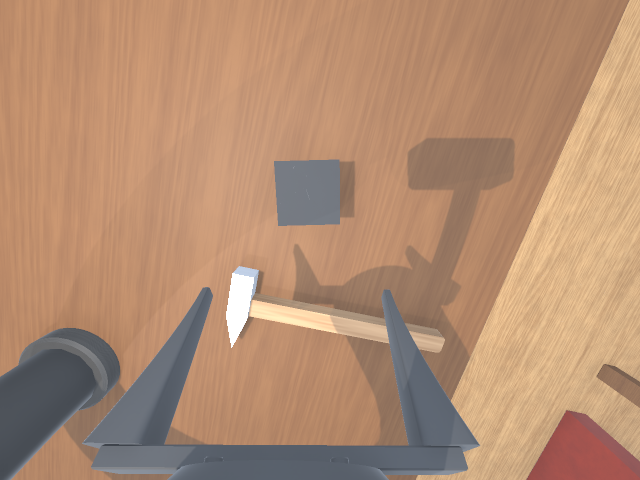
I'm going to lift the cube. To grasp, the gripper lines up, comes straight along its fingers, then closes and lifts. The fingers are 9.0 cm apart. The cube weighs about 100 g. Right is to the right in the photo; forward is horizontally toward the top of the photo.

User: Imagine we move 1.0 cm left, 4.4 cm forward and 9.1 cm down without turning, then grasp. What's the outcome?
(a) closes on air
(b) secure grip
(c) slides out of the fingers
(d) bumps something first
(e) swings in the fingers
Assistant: b

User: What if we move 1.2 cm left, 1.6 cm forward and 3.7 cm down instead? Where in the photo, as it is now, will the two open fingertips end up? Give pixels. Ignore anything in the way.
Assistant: (213, 243) and (351, 245)

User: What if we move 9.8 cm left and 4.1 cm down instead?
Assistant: (90, 265) and (223, 267)

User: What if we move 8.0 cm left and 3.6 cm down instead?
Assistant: (111, 267) and (248, 269)

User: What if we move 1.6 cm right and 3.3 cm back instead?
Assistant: (246, 345) and (407, 347)
